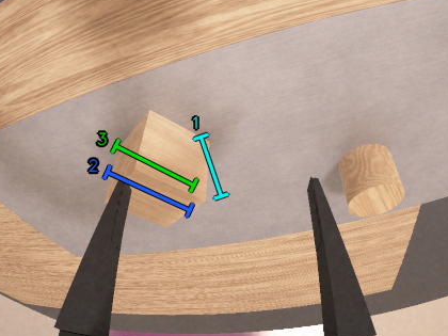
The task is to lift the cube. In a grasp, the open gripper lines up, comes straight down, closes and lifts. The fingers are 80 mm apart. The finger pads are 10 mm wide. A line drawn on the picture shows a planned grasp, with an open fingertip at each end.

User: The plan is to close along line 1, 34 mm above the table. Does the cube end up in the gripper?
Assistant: No
